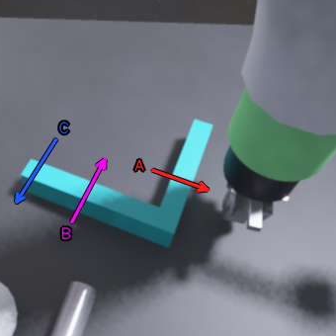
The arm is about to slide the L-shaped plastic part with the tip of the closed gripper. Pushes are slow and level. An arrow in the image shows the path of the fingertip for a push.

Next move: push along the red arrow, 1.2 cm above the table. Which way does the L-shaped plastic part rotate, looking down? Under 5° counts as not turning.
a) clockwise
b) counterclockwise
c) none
a
